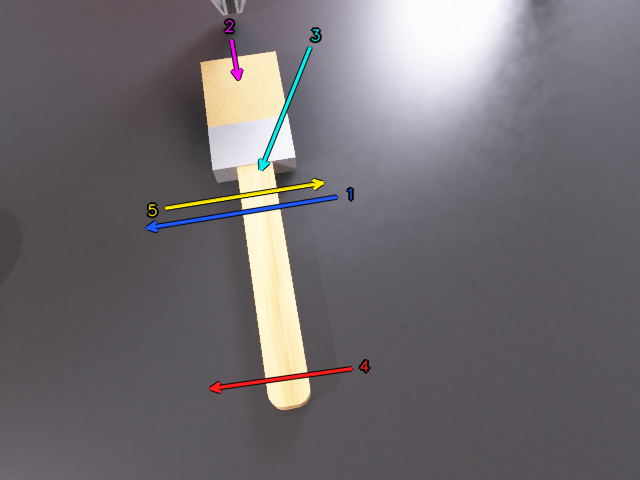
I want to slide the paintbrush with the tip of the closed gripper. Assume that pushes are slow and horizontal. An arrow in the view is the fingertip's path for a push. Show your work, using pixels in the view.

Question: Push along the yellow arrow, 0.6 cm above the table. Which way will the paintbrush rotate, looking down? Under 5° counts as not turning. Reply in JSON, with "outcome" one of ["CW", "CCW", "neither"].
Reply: Center of mass: (257, 179)
Path: (166, 208) to (322, 183)
Looking along the push, its line passes 0.8 cm right of the center of mass.
Pushing on the right turns it counterclockwise.
Answer: {"outcome": "CCW"}
